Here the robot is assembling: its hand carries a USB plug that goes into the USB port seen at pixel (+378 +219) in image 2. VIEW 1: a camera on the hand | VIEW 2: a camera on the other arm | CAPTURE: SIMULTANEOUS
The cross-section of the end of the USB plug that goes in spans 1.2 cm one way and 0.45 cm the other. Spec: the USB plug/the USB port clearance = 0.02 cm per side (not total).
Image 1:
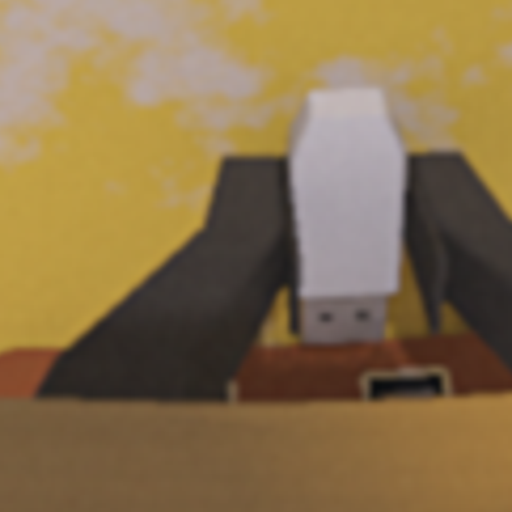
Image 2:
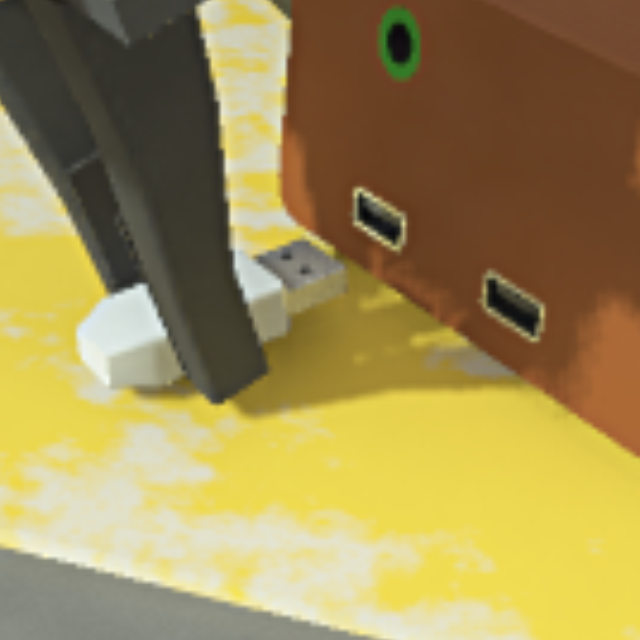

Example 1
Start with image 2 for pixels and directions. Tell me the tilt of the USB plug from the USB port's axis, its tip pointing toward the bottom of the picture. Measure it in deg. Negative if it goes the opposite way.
-8

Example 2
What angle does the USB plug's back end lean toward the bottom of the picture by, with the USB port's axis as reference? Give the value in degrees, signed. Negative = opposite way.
8

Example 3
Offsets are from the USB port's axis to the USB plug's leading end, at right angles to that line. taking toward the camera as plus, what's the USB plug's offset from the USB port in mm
+9.4 mm

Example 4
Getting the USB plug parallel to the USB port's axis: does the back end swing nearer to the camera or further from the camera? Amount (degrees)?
Nearer, 5°

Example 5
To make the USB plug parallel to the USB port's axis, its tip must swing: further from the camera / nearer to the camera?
Further

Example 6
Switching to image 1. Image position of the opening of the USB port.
(406, 387)

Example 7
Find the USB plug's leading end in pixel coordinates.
(342, 331)

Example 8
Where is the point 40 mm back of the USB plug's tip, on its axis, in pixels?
(346, 117)

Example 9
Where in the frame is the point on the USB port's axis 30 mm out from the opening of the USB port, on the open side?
(419, 282)

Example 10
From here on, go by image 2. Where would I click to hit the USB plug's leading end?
(326, 264)

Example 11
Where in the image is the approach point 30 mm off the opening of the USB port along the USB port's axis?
(228, 250)

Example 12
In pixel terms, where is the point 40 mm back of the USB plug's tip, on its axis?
(106, 352)

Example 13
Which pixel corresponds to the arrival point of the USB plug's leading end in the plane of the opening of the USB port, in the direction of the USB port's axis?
(417, 243)

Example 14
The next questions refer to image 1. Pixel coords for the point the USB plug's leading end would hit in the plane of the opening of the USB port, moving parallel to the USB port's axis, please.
(340, 392)
